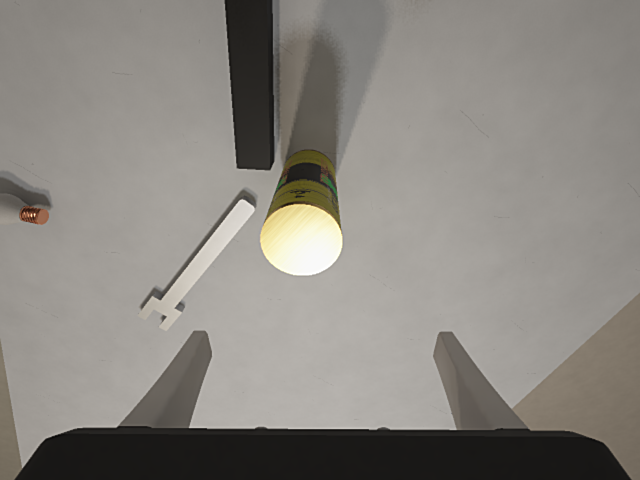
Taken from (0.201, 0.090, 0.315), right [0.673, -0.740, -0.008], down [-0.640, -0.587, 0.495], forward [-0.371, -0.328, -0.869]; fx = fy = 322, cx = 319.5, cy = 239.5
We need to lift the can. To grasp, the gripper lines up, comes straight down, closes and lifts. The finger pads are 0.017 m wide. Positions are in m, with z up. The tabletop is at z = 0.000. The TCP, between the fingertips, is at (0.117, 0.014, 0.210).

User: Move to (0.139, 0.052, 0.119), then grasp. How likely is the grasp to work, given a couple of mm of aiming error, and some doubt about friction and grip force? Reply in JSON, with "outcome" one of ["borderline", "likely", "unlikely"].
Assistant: {"outcome": "unlikely"}
